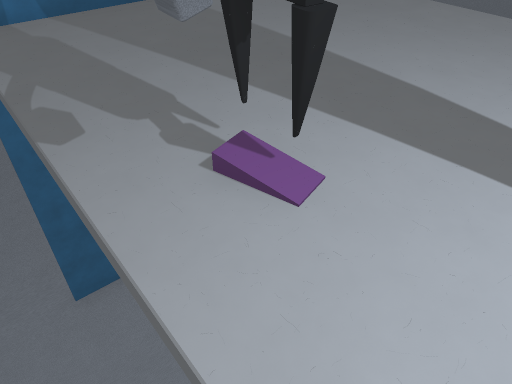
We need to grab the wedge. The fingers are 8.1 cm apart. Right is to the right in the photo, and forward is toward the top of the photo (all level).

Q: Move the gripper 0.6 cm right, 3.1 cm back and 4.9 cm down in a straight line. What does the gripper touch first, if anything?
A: The wedge
